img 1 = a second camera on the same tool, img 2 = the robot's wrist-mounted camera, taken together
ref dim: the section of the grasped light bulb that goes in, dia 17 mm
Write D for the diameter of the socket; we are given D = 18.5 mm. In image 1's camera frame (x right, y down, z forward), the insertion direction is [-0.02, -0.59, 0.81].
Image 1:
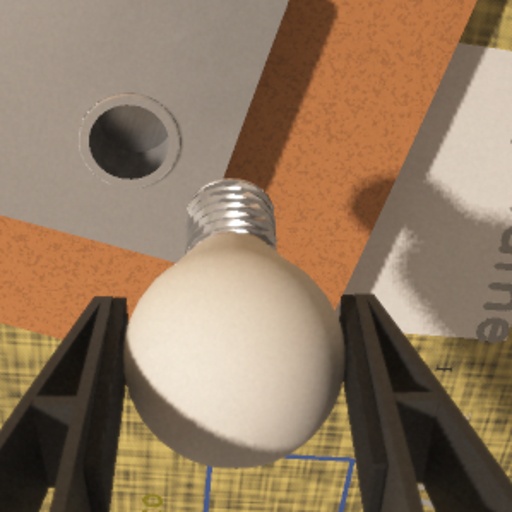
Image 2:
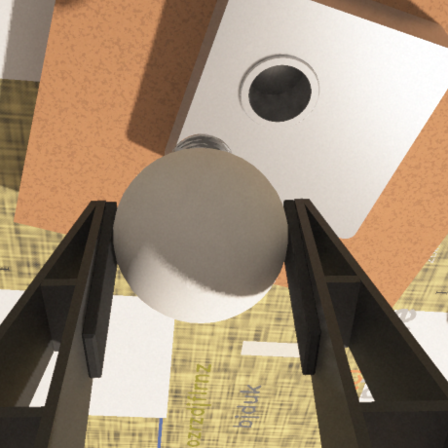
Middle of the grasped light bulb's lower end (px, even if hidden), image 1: [230, 211]
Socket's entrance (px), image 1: [128, 142]
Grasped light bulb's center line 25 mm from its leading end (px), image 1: [232, 301]
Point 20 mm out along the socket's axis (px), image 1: [118, 177]
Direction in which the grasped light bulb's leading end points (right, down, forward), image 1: [-0.03, -0.74, 0.67]
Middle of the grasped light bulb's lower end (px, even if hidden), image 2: [202, 164]
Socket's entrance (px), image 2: [279, 94]
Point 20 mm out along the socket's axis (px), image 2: [286, 130]
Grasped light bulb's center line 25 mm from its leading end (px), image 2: [201, 207]
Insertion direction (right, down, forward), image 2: [-0.02, -0.67, 0.74]
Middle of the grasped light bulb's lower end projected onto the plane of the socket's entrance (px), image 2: [201, 93]
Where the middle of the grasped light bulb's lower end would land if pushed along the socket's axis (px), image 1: [230, 142]
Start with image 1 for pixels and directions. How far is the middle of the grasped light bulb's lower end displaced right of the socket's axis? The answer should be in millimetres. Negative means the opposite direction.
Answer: +22.9
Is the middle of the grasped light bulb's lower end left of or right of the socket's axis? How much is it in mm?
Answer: 22.9 mm right
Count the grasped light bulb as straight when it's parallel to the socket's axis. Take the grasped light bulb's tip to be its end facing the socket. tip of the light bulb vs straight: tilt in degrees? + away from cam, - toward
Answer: -11.4°
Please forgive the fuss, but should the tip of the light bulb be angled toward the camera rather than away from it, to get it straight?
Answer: No
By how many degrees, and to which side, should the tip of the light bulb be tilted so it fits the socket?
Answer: 2.7° to the right
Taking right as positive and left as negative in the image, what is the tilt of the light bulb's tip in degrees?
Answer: -2.7°
